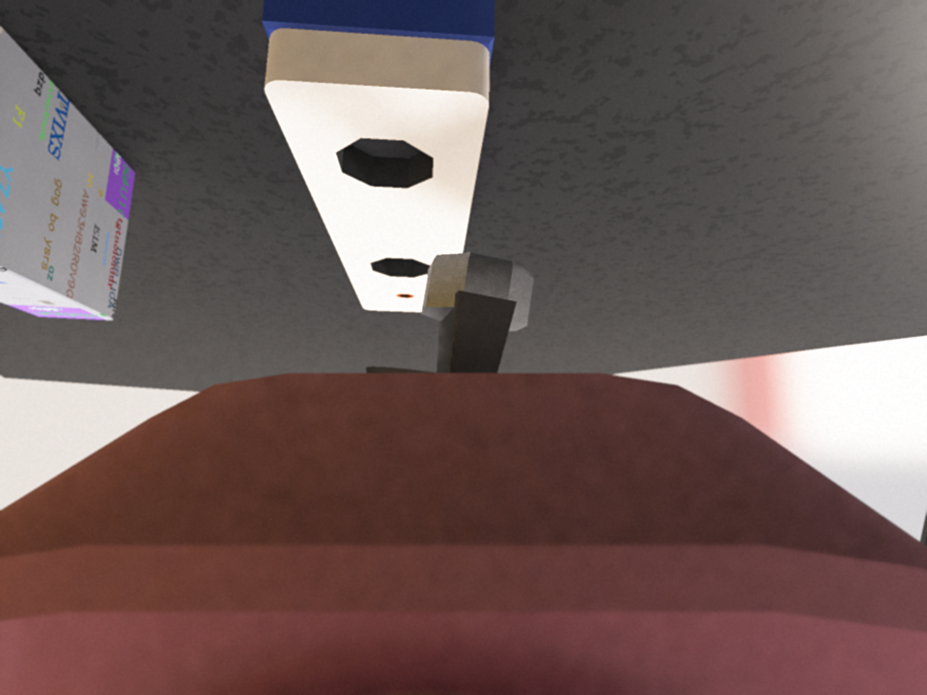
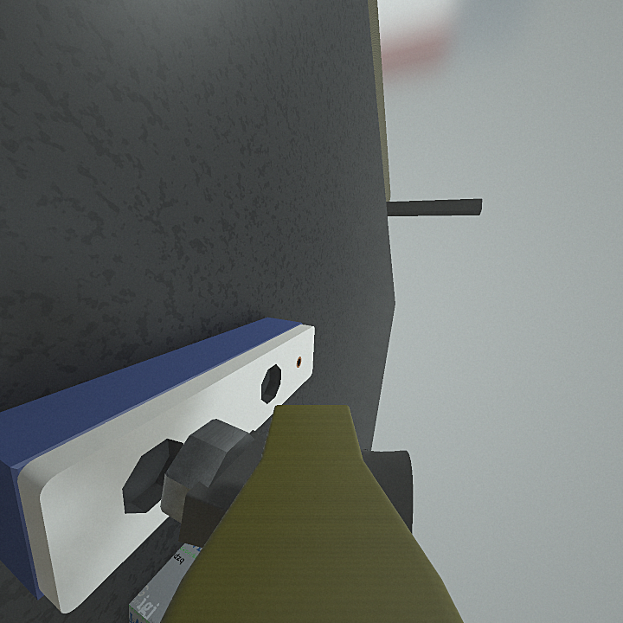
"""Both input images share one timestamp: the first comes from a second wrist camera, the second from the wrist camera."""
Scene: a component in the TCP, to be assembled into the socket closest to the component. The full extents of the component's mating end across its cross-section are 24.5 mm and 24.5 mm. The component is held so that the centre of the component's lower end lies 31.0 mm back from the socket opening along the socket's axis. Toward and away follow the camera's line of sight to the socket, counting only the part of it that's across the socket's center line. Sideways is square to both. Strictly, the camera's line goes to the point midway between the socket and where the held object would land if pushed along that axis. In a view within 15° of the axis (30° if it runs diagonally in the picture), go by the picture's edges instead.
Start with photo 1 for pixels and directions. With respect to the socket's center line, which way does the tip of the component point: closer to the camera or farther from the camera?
closer
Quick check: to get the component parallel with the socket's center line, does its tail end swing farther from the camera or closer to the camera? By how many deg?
4 degrees closer
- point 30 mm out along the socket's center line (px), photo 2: [216, 506]
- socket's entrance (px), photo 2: [157, 474]
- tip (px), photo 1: [480, 269]
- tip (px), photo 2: [195, 462]
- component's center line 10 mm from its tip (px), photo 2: [223, 476]
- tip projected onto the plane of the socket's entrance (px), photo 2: [128, 431]
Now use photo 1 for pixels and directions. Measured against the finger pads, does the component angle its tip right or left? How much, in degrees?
9 degrees right
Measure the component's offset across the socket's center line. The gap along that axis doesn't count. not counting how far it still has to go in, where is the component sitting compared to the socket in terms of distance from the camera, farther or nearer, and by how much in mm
nearer, 8.8 mm
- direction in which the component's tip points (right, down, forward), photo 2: [-0.93, -0.23, 0.29]
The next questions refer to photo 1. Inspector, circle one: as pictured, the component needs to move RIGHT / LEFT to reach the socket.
Left
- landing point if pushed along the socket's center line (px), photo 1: [482, 153]
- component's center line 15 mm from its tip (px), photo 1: [471, 328]
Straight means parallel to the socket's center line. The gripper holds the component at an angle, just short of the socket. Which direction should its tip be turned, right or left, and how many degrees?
Left, 7 degrees
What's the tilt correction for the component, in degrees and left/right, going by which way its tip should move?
7° left
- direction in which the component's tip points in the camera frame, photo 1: [0.15, -0.98, 0.12]
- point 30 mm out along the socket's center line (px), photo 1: [380, 272]
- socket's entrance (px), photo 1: [386, 165]
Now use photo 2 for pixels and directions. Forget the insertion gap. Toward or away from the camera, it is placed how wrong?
Too much toward the camera
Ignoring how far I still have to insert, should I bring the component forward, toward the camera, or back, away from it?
I should bring it back.
